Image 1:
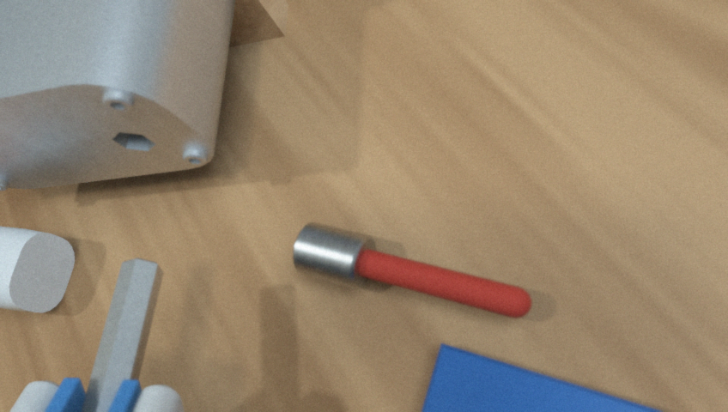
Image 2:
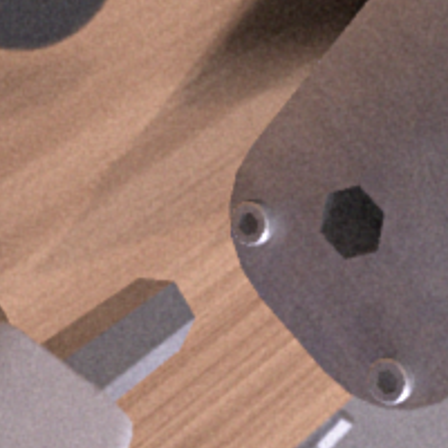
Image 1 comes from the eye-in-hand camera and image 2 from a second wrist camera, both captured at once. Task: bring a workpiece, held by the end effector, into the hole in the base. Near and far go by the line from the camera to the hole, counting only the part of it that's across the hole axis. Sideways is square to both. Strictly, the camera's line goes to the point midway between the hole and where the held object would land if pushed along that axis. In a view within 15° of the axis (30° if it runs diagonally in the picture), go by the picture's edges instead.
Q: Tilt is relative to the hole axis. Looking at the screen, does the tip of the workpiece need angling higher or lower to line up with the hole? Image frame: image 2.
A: Lower
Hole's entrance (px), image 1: (134, 141)
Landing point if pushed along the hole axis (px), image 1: (165, 142)
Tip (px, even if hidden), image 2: (161, 311)
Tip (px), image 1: (143, 265)

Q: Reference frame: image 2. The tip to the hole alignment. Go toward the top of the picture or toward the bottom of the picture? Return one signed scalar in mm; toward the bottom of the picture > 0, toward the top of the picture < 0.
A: -1
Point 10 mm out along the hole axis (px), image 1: (124, 192)
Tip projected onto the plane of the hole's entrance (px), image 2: (308, 247)
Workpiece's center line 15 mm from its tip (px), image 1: (121, 353)

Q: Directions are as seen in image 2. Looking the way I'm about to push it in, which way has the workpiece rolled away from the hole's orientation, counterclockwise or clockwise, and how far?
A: Clockwise, 19°.

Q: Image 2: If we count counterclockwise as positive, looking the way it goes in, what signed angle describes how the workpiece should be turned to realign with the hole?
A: 19°
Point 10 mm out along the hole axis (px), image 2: (297, 245)

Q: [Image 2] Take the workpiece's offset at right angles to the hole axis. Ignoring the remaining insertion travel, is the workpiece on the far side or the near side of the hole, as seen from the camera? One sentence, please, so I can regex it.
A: It is on the far side.

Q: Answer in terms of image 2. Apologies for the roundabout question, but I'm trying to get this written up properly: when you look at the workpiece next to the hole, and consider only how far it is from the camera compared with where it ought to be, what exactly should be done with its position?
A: Move it closer to the camera
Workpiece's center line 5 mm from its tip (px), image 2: (127, 336)
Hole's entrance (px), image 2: (351, 222)
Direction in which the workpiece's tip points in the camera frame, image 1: [0.05, -0.87, 0.50]
